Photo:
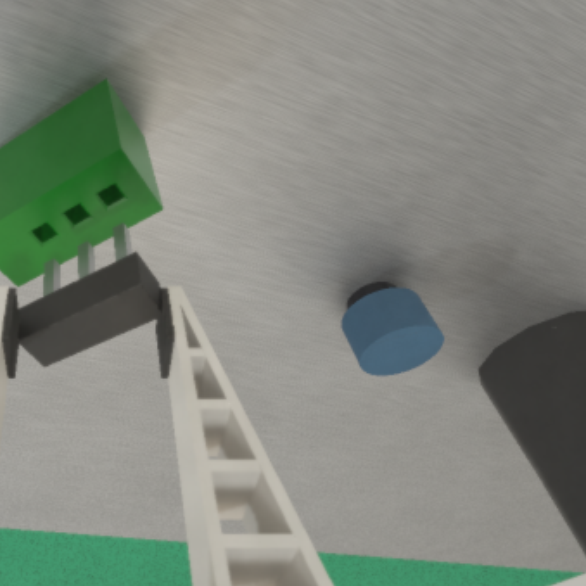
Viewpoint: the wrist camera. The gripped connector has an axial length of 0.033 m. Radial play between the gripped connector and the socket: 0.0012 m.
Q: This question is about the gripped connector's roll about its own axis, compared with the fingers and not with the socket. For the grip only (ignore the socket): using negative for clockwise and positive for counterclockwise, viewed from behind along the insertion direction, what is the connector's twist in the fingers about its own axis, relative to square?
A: 31.8°
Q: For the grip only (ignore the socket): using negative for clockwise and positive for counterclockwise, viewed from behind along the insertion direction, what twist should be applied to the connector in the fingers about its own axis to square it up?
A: -31.8°
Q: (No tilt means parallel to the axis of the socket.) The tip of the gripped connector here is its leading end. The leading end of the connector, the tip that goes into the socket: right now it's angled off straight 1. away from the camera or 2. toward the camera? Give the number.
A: 1
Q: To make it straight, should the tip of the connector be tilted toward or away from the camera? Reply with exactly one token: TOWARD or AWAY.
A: TOWARD
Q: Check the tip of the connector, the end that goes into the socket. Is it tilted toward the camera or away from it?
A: Away from it
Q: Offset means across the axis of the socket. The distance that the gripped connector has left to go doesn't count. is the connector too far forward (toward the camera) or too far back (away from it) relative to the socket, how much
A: too far back, 4.7 mm
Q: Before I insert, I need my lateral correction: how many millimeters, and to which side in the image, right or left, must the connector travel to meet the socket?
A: 1.6 mm, left
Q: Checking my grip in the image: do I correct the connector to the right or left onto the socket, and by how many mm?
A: Left, 1.6 mm
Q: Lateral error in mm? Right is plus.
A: 1.6 mm
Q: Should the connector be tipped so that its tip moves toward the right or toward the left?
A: Its tip should move toward the left.
